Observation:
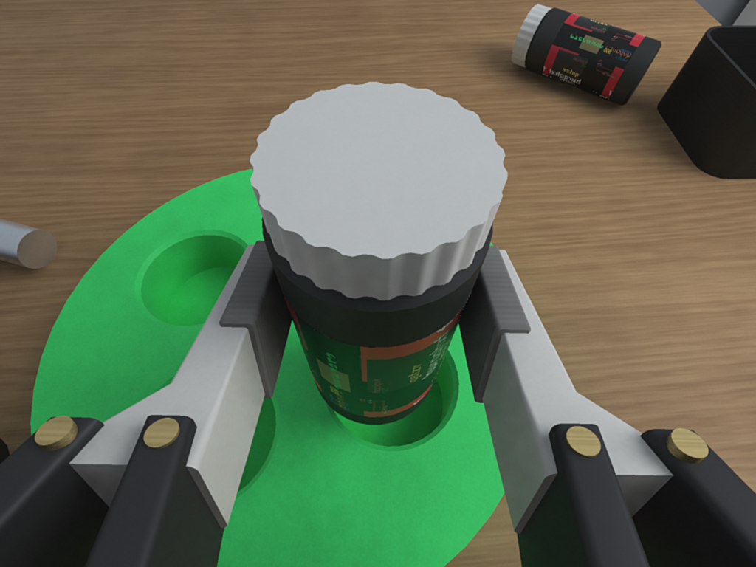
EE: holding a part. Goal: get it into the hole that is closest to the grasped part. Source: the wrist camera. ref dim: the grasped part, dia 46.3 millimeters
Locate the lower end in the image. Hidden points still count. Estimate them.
(374, 363)
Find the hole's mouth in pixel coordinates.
(390, 378)
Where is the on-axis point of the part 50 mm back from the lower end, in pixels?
(375, 297)
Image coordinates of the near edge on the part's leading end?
(369, 420)
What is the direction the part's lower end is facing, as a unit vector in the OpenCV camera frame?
[-0.02, 0.53, 0.85]
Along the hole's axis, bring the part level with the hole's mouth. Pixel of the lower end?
(374, 376)
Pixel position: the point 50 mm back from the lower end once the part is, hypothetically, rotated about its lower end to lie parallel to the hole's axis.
(375, 297)
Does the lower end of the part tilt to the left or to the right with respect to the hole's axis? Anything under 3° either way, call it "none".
none
